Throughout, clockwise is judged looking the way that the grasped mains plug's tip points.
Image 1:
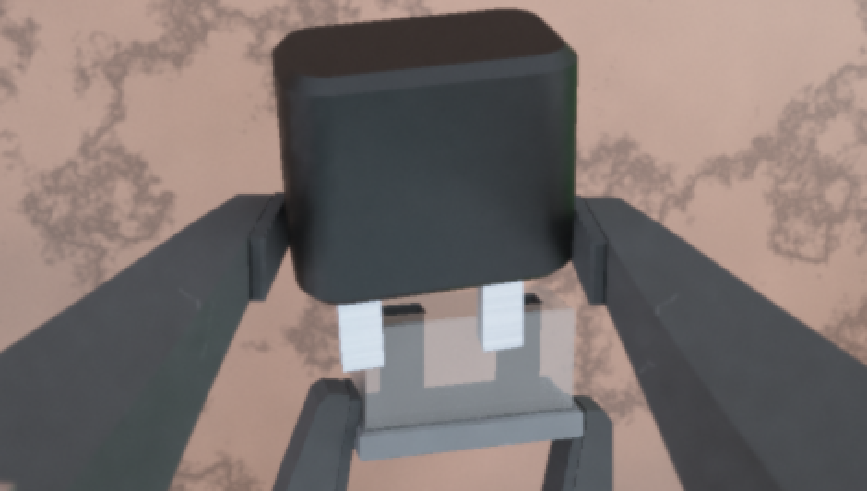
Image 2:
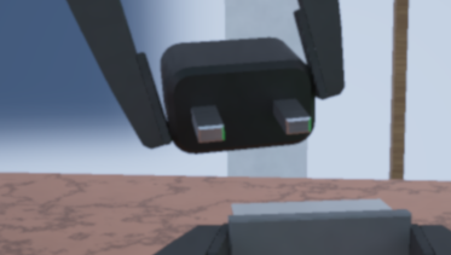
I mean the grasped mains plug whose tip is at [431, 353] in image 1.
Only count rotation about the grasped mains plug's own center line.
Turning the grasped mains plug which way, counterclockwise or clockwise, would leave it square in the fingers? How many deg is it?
clockwise, 12°

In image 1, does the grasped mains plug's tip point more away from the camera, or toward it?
away
